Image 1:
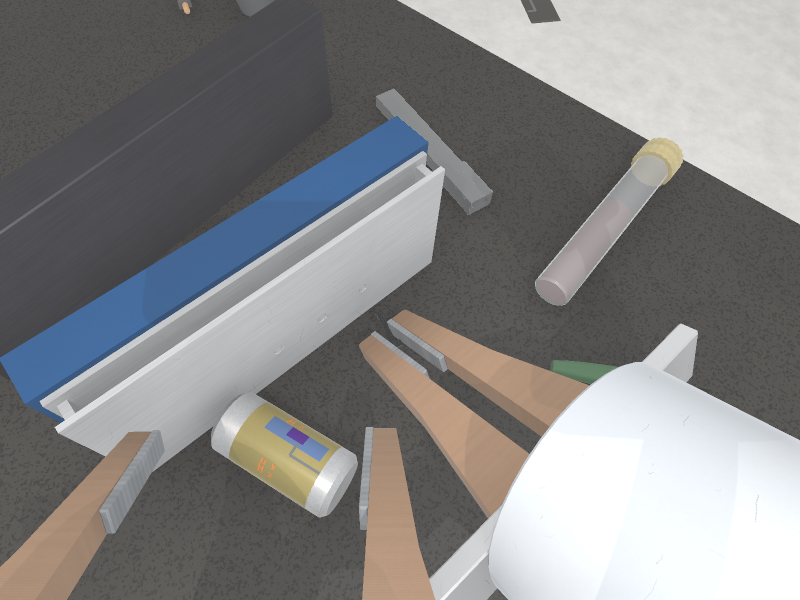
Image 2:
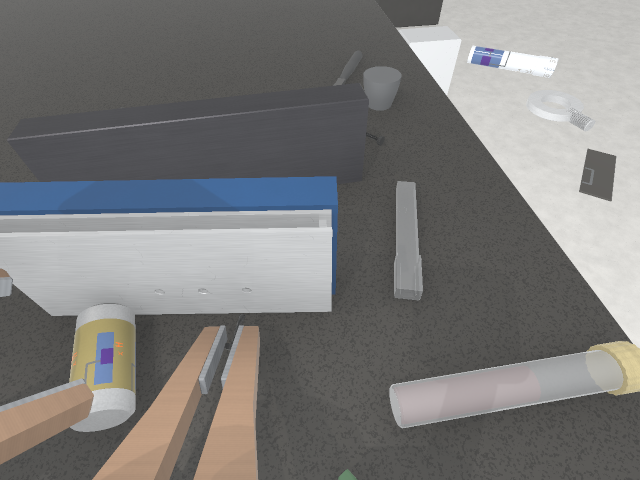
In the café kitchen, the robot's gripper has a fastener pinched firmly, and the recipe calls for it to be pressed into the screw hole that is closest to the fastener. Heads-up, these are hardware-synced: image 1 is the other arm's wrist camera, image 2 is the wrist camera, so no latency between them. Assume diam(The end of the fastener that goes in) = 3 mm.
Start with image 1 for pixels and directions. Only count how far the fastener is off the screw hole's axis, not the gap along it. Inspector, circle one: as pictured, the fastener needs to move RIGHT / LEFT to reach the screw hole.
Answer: Right
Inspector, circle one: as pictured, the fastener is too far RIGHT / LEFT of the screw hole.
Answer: Left
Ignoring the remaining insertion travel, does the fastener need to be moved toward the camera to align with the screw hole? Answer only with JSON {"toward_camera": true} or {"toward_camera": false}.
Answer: {"toward_camera": true}
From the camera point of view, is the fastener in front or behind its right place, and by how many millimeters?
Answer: Behind, 3.4 mm
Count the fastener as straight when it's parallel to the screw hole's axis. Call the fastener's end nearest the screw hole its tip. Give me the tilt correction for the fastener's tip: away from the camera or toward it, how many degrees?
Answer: Away from the camera, 11°
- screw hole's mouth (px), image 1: (363, 288)
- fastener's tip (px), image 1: (377, 312)
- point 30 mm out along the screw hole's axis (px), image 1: (413, 340)
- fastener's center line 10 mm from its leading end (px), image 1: (388, 334)
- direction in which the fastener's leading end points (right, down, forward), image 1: [-0.44, -0.88, 0.16]
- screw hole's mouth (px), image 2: (246, 290)
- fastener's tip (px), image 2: (242, 314)
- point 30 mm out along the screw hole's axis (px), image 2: (237, 352)
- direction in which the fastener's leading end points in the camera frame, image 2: [0.22, -0.89, 0.40]
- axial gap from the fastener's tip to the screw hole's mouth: 10.4 mm
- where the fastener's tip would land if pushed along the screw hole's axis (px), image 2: (245, 295)
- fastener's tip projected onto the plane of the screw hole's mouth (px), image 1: (361, 294)
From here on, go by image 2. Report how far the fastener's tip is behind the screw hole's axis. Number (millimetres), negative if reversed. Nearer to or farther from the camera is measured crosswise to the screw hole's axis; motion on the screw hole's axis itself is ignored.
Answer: 4.1
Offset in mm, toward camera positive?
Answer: -4.1 mm
